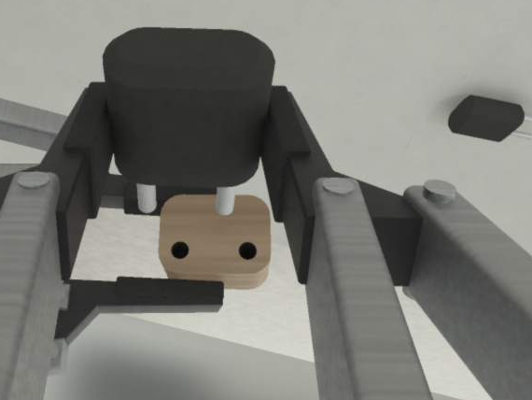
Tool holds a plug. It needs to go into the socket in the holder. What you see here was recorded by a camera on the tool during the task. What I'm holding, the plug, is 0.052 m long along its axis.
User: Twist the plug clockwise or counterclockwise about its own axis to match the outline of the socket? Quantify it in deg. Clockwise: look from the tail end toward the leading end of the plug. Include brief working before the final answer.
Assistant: Across its leading end, its midline runs from [139, 206] to [232, 209]
Matched to the socket, that would run from [139, 205] to [232, 209]
So it's rolled about 1° counterclockwise
=> 1 degree clockwise

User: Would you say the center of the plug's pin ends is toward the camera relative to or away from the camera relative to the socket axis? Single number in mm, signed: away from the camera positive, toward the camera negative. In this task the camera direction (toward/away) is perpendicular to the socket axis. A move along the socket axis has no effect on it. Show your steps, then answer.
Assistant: Leading end at [185, 207], socket at [213, 250]
Gap along the axis ≈ 25.3 mm
Pushed straight in, it lands at [193, 238]
Its miss has a component of 16.0 px away from the camera
Scale that way ≈ 3.45 px/mm
Offset = 16.0 / 3.45 = 4.6 mm
=> 4.6

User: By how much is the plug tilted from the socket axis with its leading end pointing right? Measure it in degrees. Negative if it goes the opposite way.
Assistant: -8

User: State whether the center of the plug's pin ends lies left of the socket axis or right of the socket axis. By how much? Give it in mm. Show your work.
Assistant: Leading end at [185, 207], socket at [213, 250]
Gap along the axis ≈ 25.3 mm
Pushed straight in, it lands at [193, 238]
Its miss has a component of 17.8 px left
Scale that way ≈ 3.55 px/mm
Offset = 17.8 / 3.55 = 5.0 mm
=> 5.0 mm left

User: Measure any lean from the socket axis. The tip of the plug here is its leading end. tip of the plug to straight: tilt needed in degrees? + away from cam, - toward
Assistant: +13°

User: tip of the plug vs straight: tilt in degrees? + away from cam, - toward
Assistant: -13°

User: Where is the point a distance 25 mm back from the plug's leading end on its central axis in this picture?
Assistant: [187, 142]

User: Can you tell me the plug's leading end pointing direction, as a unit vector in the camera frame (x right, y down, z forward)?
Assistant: [-0.02, 0.66, 0.75]

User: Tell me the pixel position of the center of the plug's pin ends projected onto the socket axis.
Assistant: [209, 221]
